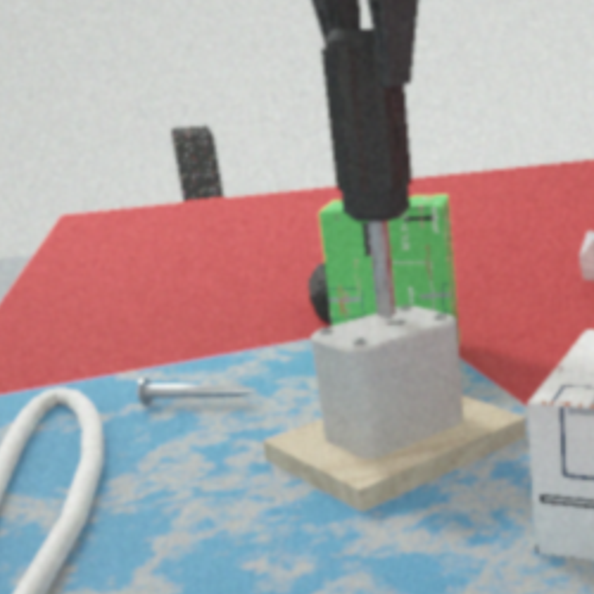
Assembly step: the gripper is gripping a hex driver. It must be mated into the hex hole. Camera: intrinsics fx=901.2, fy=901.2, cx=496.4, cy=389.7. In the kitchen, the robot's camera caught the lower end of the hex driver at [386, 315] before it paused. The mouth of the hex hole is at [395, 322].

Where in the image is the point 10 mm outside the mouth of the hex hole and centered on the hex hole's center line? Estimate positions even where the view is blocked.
[392, 293]
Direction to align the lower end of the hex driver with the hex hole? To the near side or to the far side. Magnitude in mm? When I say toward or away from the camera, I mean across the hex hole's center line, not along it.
Can't tell exactly from this view: somewhere between 15.0 mm to the near side and 2.0 mm to the near side. I'd look again from closer, or from another side.
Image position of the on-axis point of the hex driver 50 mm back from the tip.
[372, 164]
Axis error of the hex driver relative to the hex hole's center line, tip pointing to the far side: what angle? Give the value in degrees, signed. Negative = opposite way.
1
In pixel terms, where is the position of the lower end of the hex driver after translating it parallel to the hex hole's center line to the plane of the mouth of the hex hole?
[387, 319]
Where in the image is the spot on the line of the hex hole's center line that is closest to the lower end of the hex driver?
[395, 318]
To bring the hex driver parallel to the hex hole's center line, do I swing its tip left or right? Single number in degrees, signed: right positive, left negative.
1
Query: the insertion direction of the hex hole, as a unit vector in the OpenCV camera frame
[0.06, 0.93, 0.36]
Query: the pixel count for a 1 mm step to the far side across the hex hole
0.8
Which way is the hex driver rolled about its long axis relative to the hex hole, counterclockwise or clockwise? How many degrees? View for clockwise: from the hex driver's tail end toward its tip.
Unclear from this view: somewhere between 45° clockwise and 12° counterclockwise. I'd look again from closer, or from another side.
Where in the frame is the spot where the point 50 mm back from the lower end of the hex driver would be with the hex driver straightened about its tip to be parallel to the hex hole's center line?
[370, 164]
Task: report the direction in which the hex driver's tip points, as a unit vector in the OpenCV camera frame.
[0.05, 0.93, 0.37]
